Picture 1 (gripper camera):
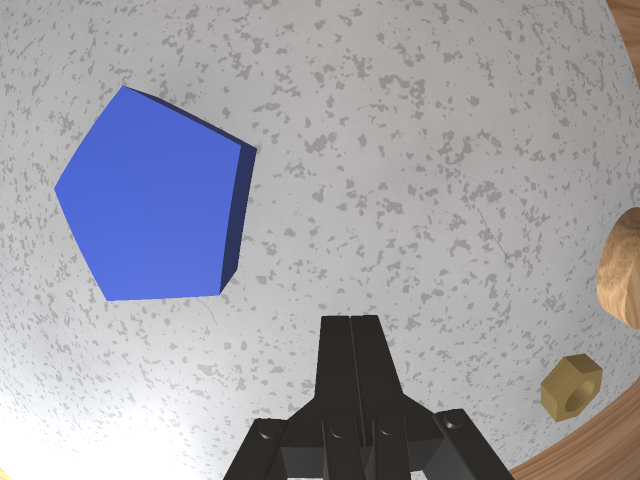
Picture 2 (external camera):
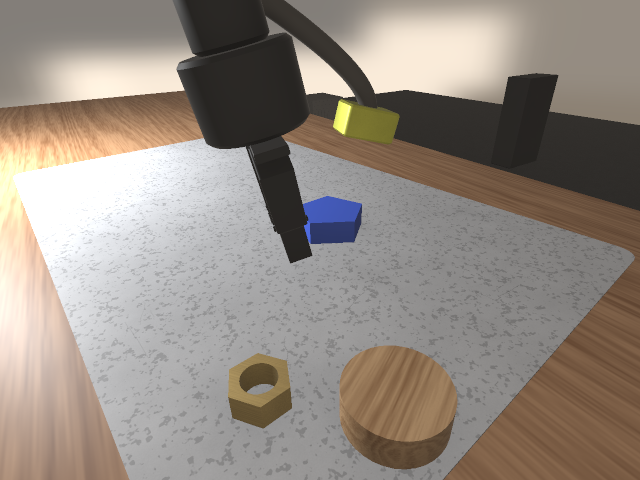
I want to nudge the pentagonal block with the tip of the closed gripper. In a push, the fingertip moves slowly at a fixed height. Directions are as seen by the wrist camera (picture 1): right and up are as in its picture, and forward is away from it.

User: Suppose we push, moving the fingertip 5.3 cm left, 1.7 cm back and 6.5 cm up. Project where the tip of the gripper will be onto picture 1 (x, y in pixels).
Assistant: (173, 129)

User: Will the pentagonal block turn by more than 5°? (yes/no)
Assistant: yes
